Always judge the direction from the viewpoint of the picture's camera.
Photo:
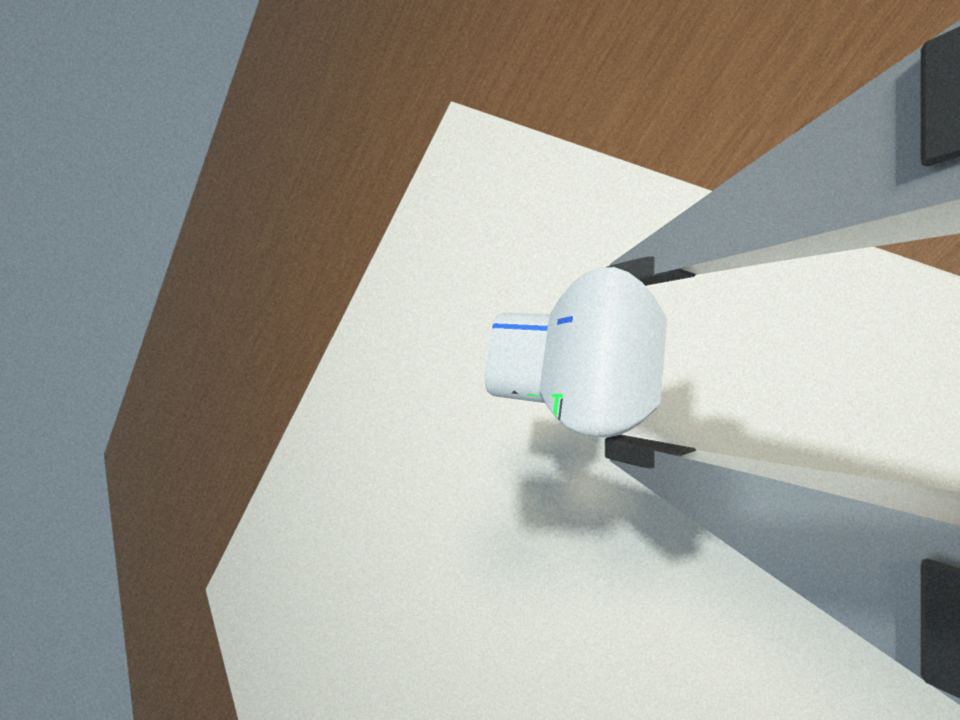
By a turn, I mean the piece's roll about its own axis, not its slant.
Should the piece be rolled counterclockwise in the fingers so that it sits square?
yes
